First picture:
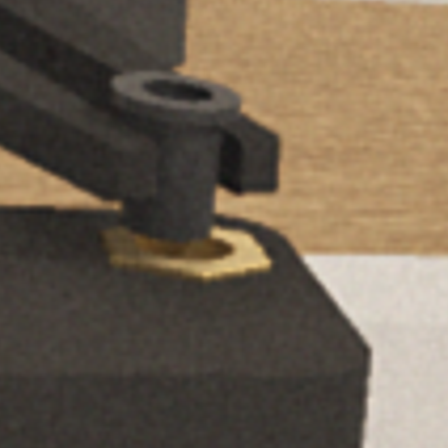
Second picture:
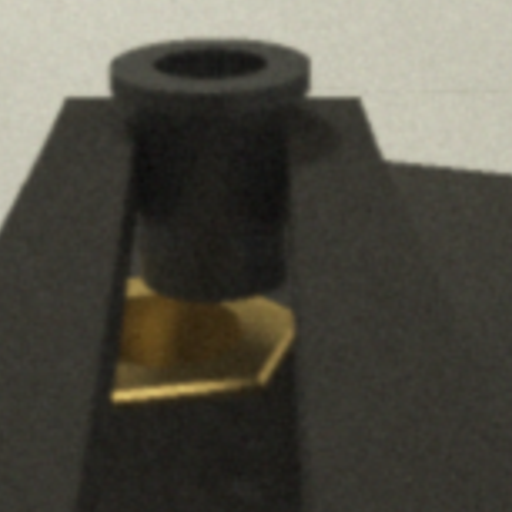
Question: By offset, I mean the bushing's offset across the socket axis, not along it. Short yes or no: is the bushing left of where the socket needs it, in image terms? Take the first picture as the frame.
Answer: Yes
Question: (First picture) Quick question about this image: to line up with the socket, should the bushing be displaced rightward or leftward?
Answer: It should be displaced rightward.
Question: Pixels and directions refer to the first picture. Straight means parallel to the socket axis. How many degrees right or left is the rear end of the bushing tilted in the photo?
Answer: 1.9° right.
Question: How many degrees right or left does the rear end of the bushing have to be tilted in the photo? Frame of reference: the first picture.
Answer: 1.9° left.
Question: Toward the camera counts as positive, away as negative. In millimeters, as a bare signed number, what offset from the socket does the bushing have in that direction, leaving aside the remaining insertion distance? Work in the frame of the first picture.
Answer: 4.5
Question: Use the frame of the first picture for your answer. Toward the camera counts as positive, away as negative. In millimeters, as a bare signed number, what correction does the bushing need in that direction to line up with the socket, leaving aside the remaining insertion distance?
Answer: -4.5
